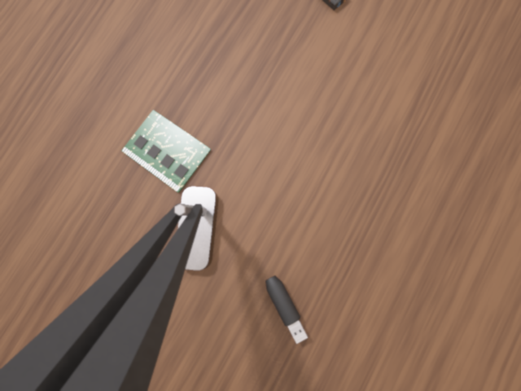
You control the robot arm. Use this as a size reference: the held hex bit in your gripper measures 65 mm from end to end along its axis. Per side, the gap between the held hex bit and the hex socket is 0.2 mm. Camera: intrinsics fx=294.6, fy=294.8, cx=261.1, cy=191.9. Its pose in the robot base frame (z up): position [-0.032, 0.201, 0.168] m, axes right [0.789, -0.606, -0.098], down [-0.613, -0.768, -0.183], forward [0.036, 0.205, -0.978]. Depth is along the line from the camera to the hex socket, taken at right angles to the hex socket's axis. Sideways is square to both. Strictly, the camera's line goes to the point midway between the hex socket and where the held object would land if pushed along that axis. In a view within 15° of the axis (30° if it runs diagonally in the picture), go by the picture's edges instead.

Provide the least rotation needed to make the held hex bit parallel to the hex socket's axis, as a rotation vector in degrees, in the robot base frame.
[-10, -1, 0]

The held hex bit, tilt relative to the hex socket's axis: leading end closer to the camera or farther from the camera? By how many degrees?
farther, 9 deg

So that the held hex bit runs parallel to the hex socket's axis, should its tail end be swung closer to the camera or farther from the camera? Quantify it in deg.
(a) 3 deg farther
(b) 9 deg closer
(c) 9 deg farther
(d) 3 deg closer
c

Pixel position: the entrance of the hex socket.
(202, 212)

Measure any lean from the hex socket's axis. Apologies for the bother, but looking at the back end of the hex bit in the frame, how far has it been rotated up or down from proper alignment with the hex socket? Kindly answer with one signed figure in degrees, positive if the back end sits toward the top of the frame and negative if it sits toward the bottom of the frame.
-4°

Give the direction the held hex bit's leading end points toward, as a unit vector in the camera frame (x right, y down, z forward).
[-0.02, 0.07, 1.00]

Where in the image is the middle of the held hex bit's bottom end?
(203, 210)

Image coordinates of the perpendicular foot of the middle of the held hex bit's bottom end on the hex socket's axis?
(201, 211)

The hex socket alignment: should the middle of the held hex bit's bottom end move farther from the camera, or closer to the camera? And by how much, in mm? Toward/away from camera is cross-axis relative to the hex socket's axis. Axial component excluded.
farther, 1 mm

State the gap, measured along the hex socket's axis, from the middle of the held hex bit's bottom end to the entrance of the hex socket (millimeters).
3 mm

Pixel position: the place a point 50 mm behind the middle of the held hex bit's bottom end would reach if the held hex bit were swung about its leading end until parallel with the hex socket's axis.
(175, 198)

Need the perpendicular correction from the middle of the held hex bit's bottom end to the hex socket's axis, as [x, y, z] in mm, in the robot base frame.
[-1.4, -0.2, 0.0]

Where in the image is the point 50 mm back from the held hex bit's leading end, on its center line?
(186, 210)

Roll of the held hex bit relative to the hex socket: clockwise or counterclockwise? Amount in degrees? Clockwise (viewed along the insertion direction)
Hard to tell from this view: somewhere between 8 deg clockwise and 21 deg counterclockwise. A closer look or another angle would help.

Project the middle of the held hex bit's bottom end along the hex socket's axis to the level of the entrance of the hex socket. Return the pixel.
(204, 210)
